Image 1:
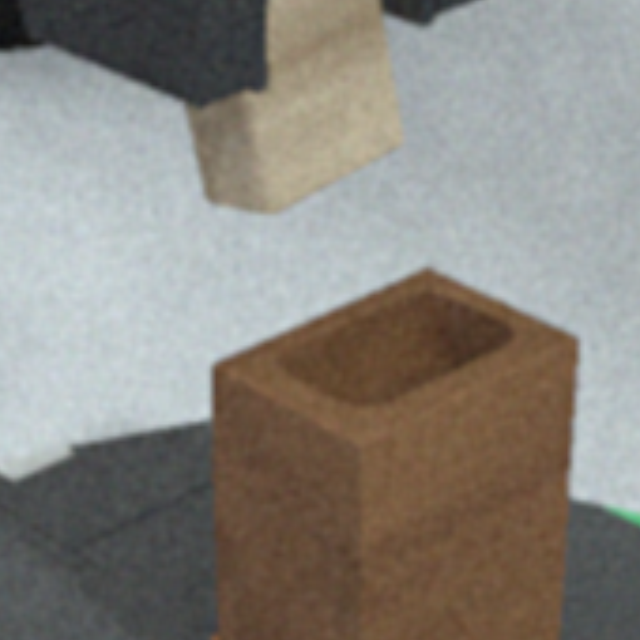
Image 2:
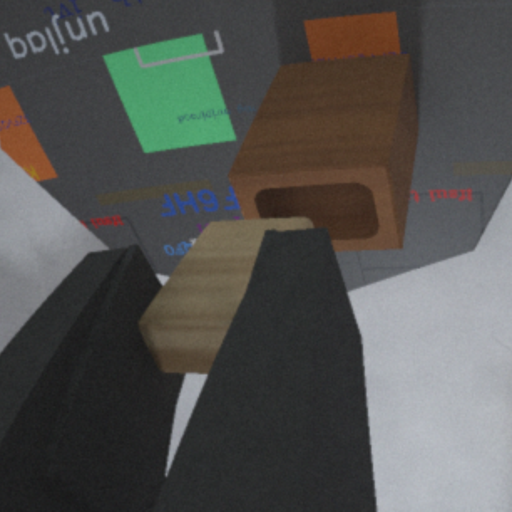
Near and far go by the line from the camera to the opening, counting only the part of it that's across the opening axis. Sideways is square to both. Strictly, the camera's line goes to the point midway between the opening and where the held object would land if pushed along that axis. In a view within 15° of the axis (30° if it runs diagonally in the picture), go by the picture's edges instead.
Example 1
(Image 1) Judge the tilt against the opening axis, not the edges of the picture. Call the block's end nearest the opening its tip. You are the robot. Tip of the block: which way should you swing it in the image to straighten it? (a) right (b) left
b

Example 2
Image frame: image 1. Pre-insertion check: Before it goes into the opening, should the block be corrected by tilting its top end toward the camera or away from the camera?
Its top end should be tilted 5° toward the camera.

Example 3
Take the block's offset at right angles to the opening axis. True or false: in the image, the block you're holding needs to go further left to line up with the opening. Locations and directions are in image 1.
False

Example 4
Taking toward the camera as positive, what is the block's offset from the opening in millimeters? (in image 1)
-2.8 mm

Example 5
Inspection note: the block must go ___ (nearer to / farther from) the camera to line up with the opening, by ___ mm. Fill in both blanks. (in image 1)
Nearer to, 2.8 mm
